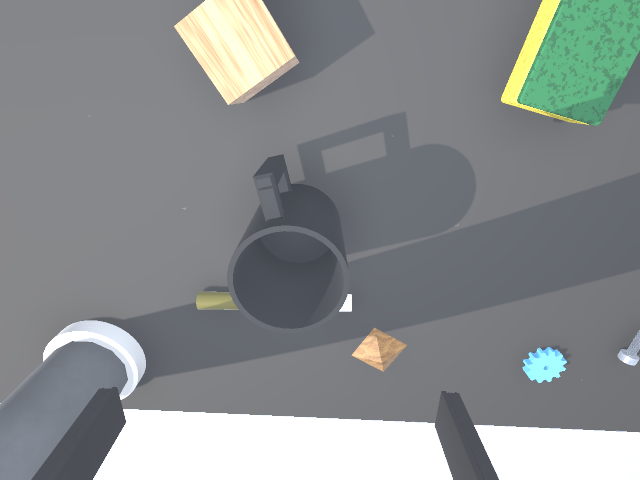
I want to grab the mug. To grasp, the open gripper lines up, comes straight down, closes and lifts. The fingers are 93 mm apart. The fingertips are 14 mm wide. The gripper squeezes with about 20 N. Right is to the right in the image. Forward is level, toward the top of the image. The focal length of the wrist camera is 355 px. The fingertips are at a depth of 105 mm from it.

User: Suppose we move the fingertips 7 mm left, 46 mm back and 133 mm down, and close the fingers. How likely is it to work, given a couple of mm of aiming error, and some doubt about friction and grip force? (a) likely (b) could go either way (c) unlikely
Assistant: b

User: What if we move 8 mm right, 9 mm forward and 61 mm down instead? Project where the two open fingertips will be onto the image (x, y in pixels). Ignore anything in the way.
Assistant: (207, 278) and (416, 281)

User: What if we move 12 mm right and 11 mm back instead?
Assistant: (169, 430) and (471, 433)

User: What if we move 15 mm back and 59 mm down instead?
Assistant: (194, 325) and (394, 328)
